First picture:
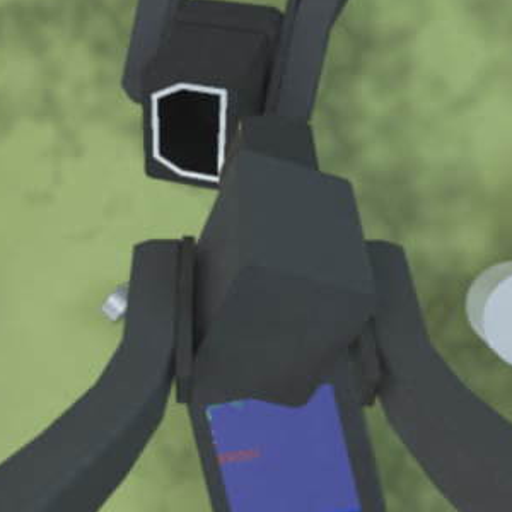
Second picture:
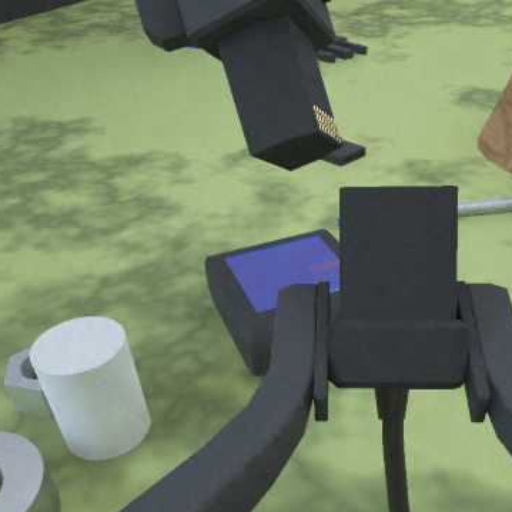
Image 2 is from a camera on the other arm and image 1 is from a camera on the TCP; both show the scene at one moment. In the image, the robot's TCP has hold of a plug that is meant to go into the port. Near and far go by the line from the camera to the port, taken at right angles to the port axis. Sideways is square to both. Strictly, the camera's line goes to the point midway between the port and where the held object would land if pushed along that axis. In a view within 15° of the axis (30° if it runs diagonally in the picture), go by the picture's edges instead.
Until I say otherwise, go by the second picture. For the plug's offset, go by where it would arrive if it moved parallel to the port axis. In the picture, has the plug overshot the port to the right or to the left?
It has overshot to the left.

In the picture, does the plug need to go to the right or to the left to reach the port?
It needs to go to the right.

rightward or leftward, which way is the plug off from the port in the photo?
leftward

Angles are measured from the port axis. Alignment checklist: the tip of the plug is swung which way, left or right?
right

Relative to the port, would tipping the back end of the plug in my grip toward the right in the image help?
Yes

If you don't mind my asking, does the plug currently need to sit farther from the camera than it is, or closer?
farther

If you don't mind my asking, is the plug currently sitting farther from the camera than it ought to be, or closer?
closer

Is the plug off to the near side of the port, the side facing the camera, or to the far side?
near

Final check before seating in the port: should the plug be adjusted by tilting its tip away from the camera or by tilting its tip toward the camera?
It should be adjusted by tilting its tip 1.7° away from the camera.

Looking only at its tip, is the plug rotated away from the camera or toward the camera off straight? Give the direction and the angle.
Toward the camera, 1.7°

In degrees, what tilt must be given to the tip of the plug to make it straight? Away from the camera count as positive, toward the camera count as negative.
+1.7°
